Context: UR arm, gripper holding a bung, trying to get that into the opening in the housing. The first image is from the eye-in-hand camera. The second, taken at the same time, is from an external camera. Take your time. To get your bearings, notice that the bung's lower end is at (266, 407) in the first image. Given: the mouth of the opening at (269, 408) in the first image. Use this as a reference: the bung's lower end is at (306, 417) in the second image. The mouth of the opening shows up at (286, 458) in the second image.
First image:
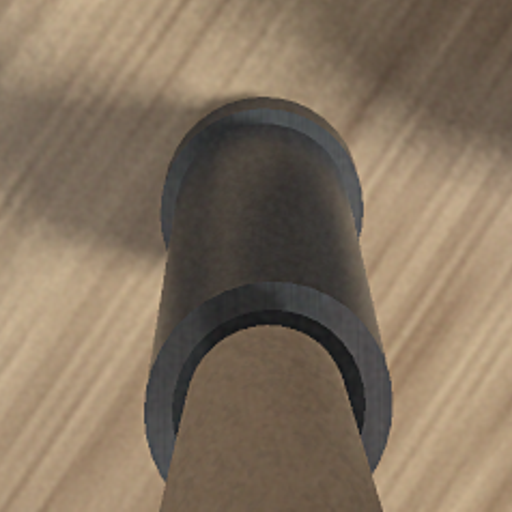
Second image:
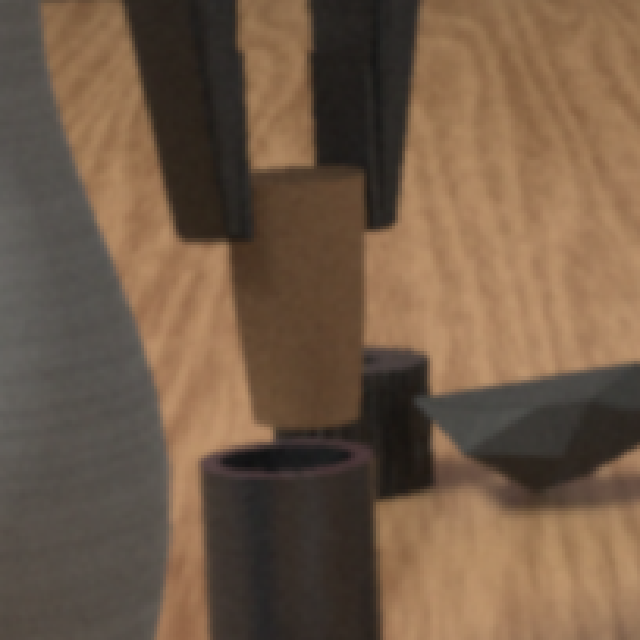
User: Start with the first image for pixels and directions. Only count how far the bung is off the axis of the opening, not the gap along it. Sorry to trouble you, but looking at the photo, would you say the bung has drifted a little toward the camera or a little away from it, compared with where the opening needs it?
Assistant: toward

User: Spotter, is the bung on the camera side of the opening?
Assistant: Yes
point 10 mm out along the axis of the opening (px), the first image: (272, 503)
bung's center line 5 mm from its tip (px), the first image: (267, 455)
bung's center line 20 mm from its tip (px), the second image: (298, 270)
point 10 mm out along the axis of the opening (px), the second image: (282, 385)
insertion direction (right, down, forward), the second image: [0.05, 0.99, 0.09]
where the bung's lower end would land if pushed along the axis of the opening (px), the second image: (308, 462)
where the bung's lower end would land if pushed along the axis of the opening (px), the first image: (264, 356)

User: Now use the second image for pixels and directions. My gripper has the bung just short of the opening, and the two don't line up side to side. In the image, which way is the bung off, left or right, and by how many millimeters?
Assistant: Right, 3.0 mm

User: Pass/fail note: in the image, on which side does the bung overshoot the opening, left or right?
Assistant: Right
